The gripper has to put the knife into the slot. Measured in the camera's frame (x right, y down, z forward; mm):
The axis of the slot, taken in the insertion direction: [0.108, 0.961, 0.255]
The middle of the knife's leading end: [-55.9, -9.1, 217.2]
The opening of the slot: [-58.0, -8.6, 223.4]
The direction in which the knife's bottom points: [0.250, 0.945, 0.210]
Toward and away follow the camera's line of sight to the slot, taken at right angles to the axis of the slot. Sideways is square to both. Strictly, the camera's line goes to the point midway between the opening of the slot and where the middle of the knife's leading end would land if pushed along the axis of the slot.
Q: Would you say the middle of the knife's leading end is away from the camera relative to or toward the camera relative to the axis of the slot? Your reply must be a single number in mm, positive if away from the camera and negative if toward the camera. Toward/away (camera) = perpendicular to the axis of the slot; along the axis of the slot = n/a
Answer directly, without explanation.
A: -6.3
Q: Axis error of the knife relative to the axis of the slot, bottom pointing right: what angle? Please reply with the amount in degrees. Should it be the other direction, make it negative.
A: 7
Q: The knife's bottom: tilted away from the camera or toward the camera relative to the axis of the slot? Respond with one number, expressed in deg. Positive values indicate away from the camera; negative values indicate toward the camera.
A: -4
